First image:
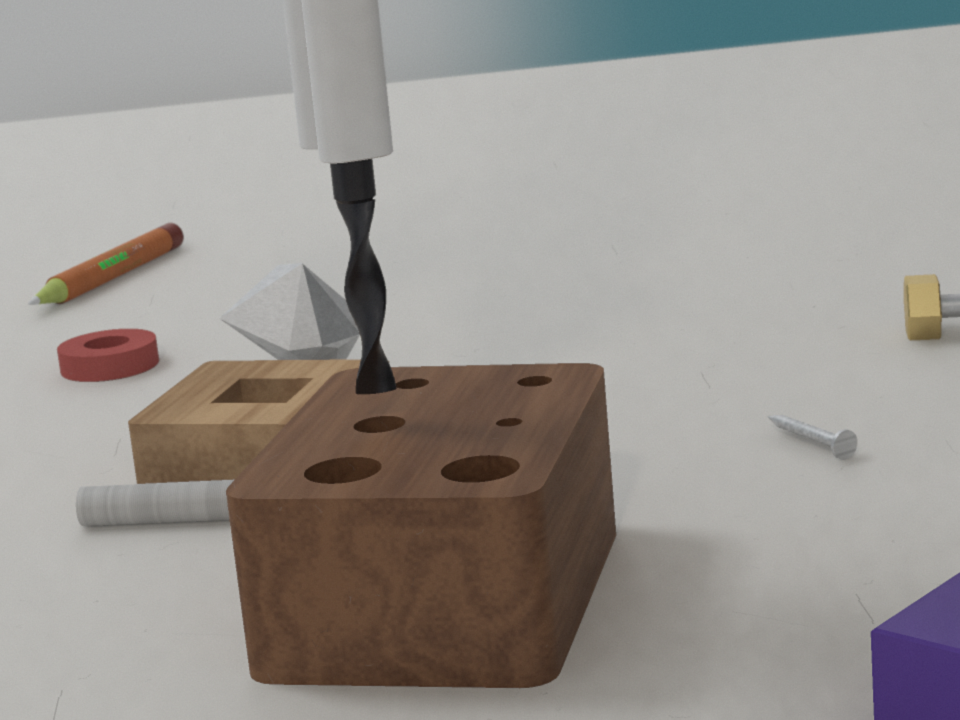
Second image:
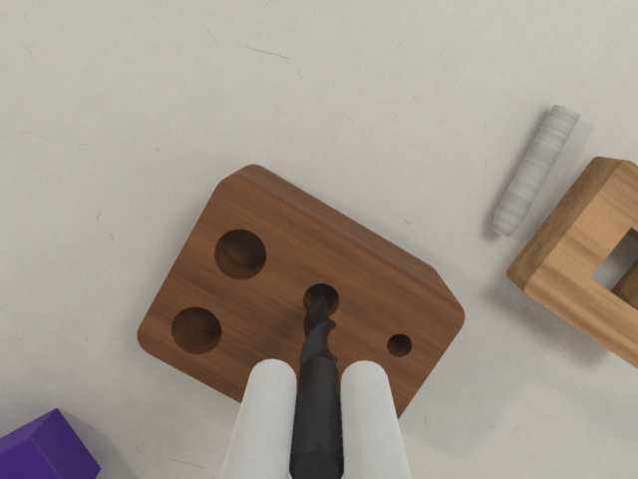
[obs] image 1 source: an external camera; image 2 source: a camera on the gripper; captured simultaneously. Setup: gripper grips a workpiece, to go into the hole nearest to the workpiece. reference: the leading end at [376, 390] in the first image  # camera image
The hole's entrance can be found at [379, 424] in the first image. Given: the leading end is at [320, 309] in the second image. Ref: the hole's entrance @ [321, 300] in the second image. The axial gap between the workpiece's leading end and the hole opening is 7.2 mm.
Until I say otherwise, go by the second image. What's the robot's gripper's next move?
It's lined up and straight, so guide it straight in.
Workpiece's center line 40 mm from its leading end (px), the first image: [355, 198]
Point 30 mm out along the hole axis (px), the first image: [364, 282]
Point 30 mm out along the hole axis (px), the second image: [320, 341]
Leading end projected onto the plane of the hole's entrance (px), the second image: [320, 300]
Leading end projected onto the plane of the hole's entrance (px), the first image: [379, 424]
